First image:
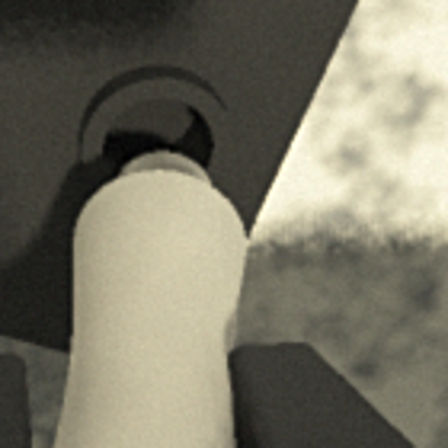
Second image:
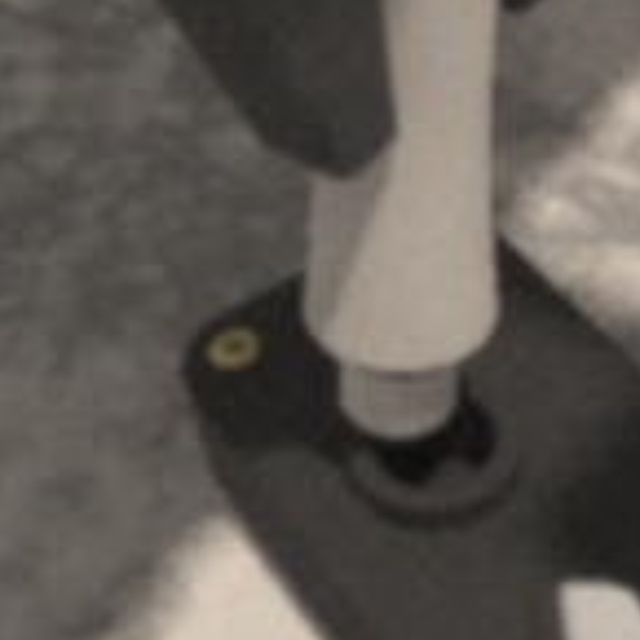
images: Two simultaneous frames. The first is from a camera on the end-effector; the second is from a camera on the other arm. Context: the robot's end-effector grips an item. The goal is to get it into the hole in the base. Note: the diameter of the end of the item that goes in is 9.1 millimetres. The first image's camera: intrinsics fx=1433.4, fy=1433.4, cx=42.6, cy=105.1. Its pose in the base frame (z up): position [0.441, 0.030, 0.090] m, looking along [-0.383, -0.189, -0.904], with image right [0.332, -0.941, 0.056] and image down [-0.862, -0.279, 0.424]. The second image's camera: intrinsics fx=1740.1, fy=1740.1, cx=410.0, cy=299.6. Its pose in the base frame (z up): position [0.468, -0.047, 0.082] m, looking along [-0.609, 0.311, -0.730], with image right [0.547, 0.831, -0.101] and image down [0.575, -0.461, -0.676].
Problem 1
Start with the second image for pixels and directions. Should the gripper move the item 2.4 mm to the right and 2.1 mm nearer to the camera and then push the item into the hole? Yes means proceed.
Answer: No. Swing the item's back end 8° to the left and 6° nearer to the camera, pivoting on its tip. Then make that move, and slide it straight in.
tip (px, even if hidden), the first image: (163, 195)
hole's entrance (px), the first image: (158, 148)
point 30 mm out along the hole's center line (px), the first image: (210, 330)
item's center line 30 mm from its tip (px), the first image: (149, 382)
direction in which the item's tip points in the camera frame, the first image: [0.11, -0.40, 0.91]
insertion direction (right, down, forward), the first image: [-0.06, -0.42, 0.90]
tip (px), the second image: (398, 398)
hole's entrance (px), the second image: (434, 438)
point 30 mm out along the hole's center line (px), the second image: (394, 168)
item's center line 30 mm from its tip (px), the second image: (404, 85)
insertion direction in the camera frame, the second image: [0.10, 0.68, 0.73]
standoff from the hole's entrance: 3.2 mm
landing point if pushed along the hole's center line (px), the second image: (402, 423)
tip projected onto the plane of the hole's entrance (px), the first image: (158, 178)
